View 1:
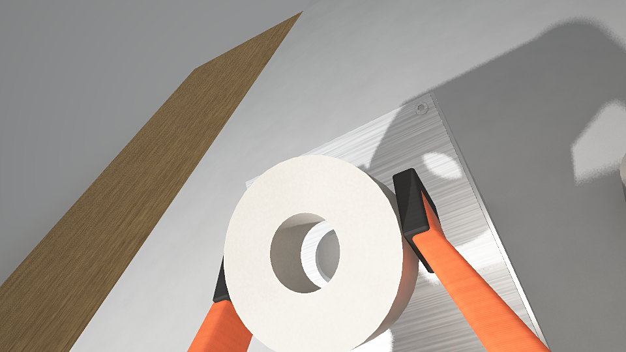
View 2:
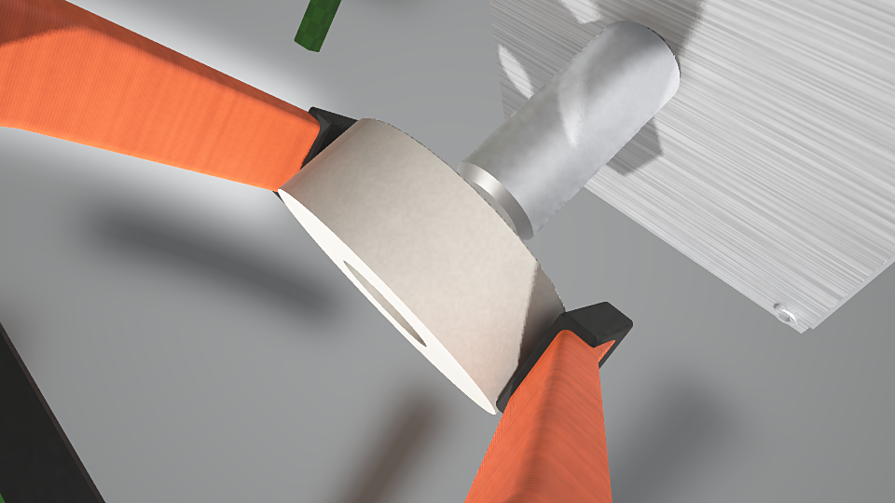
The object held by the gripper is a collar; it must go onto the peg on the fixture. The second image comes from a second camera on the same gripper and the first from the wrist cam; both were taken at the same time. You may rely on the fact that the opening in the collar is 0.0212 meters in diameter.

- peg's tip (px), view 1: [339, 256]
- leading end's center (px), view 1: [331, 254]
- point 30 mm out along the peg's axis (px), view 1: [293, 253]
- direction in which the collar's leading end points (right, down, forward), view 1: [0.45, 0.20, 0.87]
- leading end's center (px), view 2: [456, 235]
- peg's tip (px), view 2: [486, 209]
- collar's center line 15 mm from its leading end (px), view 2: [397, 291]
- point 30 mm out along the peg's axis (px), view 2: [367, 324]
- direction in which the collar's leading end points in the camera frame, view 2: [0.70, -0.68, 0.21]
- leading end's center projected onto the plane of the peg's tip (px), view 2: [484, 208]
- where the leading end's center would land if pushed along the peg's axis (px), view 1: [340, 254]

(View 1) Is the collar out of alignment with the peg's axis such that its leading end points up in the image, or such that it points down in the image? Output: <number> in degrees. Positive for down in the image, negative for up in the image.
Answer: 0

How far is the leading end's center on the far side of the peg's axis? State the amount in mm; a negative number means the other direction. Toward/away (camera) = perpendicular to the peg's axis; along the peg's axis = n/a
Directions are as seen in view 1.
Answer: -0.5

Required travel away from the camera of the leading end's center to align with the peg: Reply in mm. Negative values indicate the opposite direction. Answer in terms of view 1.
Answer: 0.5

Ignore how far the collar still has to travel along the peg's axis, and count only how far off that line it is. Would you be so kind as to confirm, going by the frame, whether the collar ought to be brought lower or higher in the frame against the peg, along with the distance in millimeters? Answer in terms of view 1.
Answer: Lower, 0.7 mm

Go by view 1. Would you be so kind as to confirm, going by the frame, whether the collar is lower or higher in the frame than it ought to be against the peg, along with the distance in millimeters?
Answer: Higher, 0.7 mm
